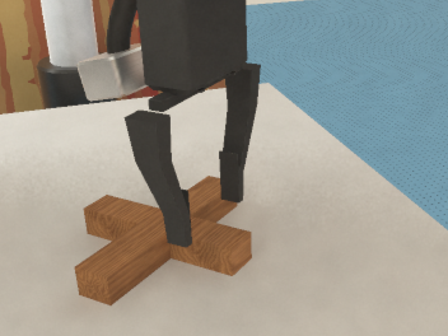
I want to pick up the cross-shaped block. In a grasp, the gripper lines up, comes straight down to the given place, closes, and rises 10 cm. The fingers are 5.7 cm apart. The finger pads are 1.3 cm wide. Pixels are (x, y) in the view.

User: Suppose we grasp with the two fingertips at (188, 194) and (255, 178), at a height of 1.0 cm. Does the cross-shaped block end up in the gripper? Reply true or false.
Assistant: false
